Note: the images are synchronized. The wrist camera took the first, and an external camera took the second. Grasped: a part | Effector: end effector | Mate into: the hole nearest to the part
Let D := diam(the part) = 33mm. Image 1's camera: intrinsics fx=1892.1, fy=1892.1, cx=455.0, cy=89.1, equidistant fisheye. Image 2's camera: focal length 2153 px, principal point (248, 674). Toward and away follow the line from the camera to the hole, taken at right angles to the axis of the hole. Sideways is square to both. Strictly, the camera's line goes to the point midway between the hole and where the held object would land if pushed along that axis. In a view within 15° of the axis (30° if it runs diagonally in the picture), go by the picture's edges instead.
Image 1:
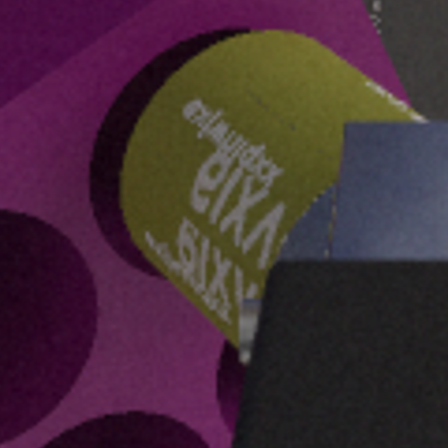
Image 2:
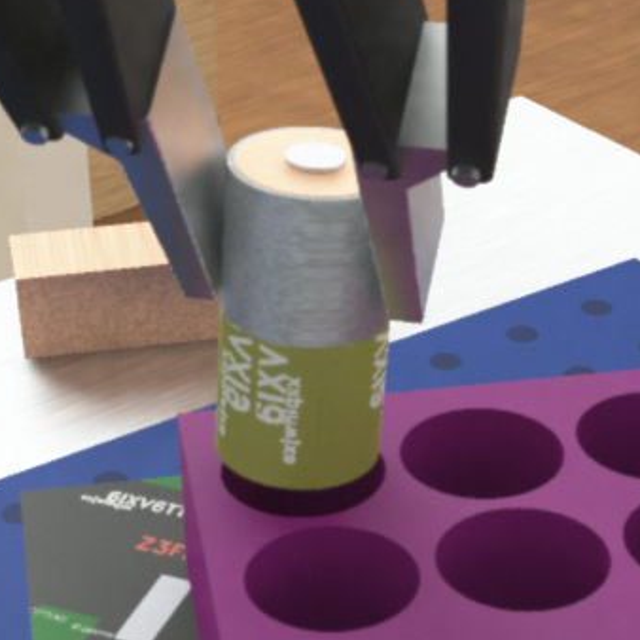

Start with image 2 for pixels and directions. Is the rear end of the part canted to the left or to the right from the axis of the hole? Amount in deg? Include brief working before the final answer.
Tip at (296, 447)
50 mm back along its center line: (311, 216)
If it were straight, that would be at (292, 221)
The difference has a component of 19.2 px to the right
At about 5.35 px/mm, that's 19.2 / 5.35 = 3.6 mm
Its rear end leans asin(3.6 / 50) = 4° that way, so its tip points to the left
Answer: Right, 4 degrees

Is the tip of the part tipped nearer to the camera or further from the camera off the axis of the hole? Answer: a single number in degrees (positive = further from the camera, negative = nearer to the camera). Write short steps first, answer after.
Tip at (296, 447)
50 mm back along its center line: (311, 216)
If it were straight, that would be at (292, 221)
The difference has a component of 5.1 px further from the camera
At about 2.52 px/mm, that's 5.1 / 2.52 = 2.0 mm
Its rear end leans asin(2.0 / 50) = 2° that way, so its tip points nearer to the camera
Answer: -2

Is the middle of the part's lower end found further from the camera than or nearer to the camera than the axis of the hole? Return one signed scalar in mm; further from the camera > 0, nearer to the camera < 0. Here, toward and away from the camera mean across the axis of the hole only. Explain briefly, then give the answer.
Image 2: tip at (296, 447), hole at (303, 469)
Image 1: tip at (241, 156), hole at (215, 157)
Let g be the gap along the axis, d the offset away from image 2's camera, and s the offset to the right in image 2
s ≈ -1.2 mm
In image 2 it looks 4.6 mm out along the axis: 0.83 g + 0.56 d = 4.6
In image 1 it looks -2.2 mm across the axis (down is positive): -0.92 d + 0.39 s = -2.2
Solving: g = 4.3 mm, d = 1.9 mm
Answer: 1.9

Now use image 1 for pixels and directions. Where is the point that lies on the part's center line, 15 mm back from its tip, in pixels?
(308, 213)

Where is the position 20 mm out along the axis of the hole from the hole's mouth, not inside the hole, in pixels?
(293, 227)

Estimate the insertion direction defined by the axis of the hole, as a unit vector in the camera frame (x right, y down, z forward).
[-0.54, -0.37, 0.76]

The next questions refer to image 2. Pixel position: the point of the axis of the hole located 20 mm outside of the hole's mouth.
(301, 384)

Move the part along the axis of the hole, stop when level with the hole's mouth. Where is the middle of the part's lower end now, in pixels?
(297, 464)

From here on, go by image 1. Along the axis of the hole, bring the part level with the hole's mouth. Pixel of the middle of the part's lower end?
(225, 142)

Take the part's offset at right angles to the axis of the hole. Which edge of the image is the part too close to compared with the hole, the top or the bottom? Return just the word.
top

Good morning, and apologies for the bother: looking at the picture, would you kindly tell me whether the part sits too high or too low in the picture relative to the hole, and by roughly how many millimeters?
Too high, by 2.2 mm

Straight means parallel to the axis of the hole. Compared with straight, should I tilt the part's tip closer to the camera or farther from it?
Farther from the camera.

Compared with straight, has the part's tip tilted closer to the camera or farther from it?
Closer to the camera.
